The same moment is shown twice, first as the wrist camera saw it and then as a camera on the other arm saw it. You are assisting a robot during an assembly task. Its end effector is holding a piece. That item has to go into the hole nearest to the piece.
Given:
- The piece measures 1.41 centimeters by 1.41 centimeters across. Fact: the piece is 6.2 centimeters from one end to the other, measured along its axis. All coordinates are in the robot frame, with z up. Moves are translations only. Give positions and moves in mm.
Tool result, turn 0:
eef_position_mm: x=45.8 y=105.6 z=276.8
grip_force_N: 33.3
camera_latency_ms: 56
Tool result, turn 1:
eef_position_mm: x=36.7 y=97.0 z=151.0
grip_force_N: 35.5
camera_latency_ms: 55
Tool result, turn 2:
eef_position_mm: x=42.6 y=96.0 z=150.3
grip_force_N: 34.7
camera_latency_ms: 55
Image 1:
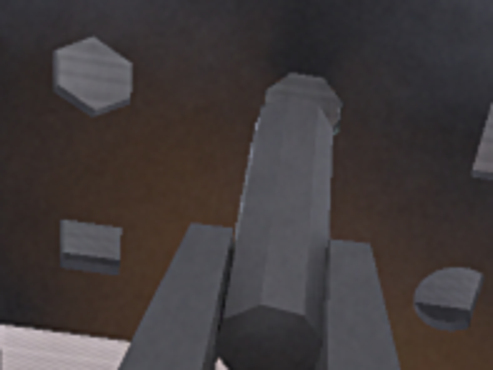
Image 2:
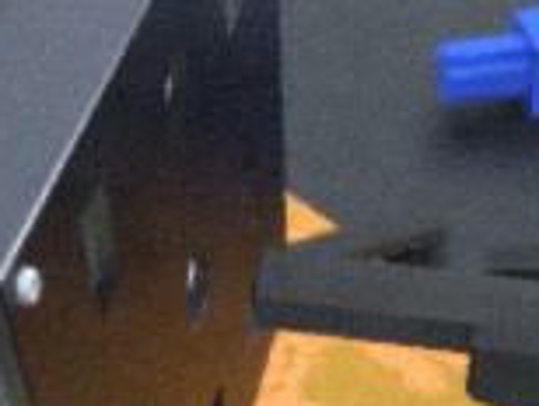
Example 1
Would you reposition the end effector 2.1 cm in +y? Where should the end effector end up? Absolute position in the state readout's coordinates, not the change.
x=42.6 y=117.0 z=150.3

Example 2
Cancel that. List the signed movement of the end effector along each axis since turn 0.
x=-3.2 y=-9.6 z=-126.5
